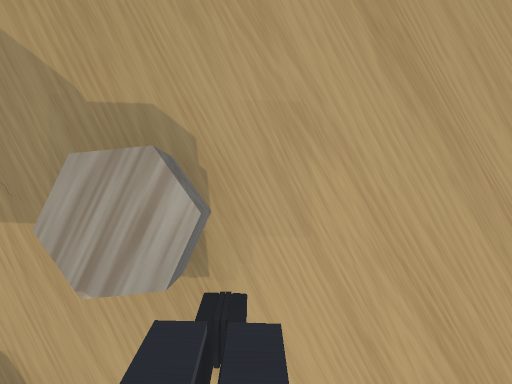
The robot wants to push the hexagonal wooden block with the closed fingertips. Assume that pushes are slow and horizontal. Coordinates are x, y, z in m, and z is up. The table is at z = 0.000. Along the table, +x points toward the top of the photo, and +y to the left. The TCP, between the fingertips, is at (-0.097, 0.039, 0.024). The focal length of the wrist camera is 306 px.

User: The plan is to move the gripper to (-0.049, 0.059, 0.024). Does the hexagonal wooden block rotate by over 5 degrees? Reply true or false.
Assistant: true

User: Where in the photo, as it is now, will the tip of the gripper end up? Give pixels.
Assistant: (174, 192)

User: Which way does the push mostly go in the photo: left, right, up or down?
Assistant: up

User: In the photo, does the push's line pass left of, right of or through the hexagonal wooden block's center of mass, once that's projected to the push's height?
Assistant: Right of it
